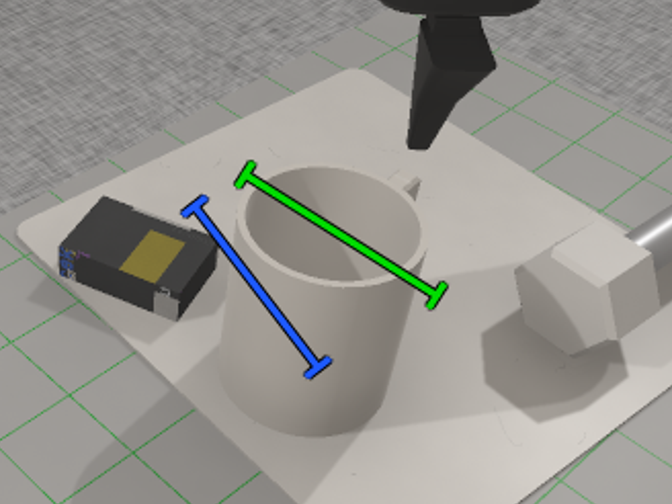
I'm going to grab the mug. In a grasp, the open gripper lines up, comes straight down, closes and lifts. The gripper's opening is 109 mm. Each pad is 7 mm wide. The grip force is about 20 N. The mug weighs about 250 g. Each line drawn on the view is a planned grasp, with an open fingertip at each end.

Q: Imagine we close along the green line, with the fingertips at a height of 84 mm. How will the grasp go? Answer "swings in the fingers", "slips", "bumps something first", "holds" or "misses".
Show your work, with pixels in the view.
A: Open fingertips: (245, 174) and (436, 295)
Way in: clear.
The fingers overlap it by 14 mm from their tips.
Width at the pads: 80 mm
Once gripped, the pads press on it about 10° from head-on.
Weight: about 250 g
Center of mass: (321, 304), 5 mm horizontally from the middle of where it's gripped
The pads can hold that.
Answer: holds
